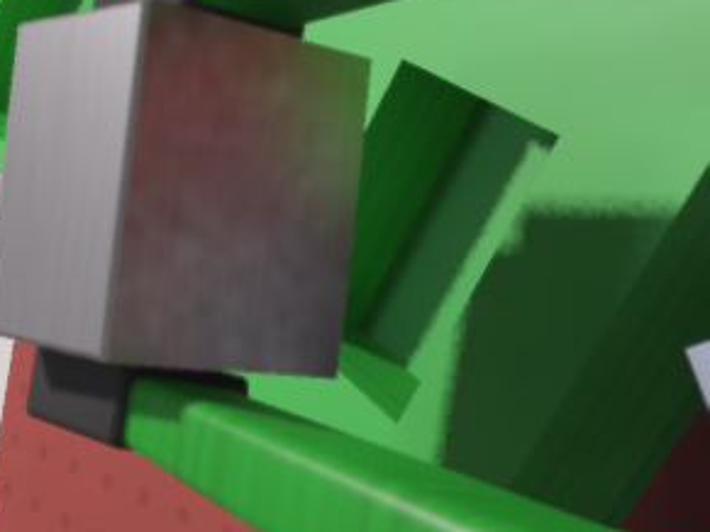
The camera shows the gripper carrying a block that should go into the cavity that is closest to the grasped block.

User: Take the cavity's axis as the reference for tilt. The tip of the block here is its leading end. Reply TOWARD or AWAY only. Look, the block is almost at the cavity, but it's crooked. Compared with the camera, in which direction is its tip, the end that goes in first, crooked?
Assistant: AWAY
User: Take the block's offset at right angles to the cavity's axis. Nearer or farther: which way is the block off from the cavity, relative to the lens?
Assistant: Nearer
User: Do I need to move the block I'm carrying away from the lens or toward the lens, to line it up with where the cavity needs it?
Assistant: I need to move it away from the lens.
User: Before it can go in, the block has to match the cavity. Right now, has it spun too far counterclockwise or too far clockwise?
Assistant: counterclockwise
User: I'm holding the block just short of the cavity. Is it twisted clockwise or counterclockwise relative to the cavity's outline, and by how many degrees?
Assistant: Counterclockwise, 25 degrees.
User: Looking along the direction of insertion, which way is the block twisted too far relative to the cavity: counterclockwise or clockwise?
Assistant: counterclockwise
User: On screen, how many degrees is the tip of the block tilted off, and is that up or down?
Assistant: 2°, up
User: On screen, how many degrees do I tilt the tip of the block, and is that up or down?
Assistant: 2°, down
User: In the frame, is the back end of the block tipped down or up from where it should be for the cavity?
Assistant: down
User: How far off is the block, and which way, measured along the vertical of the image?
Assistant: 1 mm toward the bottom
